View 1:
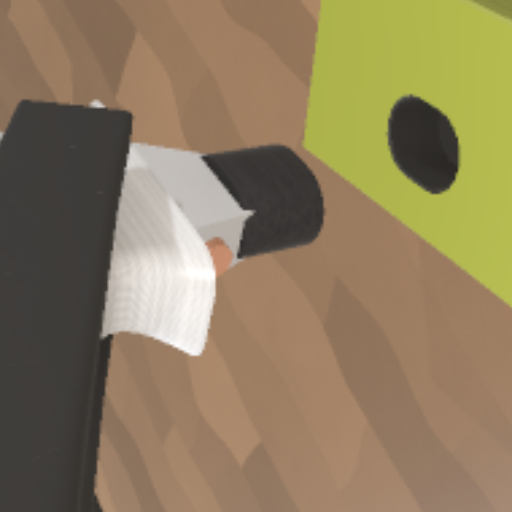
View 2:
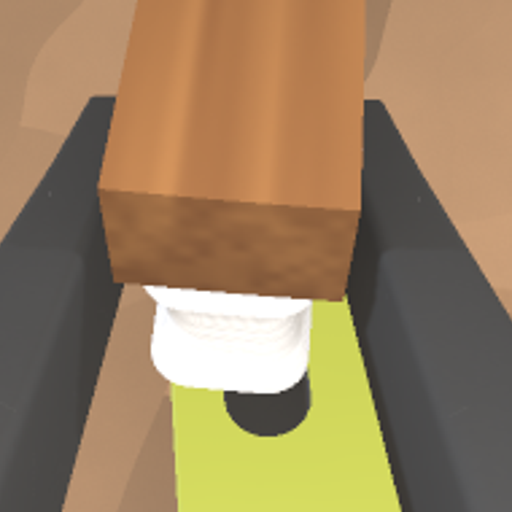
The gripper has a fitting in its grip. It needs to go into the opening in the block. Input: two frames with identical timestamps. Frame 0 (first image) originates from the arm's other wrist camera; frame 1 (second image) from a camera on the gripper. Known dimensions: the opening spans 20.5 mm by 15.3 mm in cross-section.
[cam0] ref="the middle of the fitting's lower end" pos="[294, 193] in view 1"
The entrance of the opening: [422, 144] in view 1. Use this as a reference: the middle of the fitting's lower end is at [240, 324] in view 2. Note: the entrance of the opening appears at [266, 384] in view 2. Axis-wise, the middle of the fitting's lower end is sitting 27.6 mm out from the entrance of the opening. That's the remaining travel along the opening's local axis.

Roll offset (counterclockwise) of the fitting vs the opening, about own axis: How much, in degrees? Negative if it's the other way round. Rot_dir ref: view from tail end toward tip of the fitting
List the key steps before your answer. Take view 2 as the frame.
Across its tip, its midline runs from [197, 320] to [282, 327]
Matched to the opening, that would run from [197, 326] to [282, 321]
So it's rolled about 10° clockwise
Answer: -10
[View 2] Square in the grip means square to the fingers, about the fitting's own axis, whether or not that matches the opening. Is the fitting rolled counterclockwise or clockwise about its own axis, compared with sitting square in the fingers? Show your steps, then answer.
Across its tip, its midline runs from [197, 320] to [282, 327]
Square in the fingers, that would run from [197, 323] to [282, 324]
So it's rolled about 5° clockwise
Answer: Clockwise
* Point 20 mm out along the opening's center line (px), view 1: [332, 158]
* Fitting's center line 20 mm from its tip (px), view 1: [190, 212]
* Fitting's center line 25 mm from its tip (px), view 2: [241, 247]
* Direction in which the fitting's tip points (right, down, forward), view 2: [-0.03, 0.67, 0.74]
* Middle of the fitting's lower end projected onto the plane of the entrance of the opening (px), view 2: [238, 389]
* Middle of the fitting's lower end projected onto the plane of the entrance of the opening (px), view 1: [419, 171]
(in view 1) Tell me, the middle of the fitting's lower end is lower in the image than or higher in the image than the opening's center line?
Lower
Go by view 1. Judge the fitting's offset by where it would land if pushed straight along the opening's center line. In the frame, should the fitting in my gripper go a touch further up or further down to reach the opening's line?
up
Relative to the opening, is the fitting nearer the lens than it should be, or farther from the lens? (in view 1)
Farther
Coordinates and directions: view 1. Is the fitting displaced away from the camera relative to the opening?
Yes
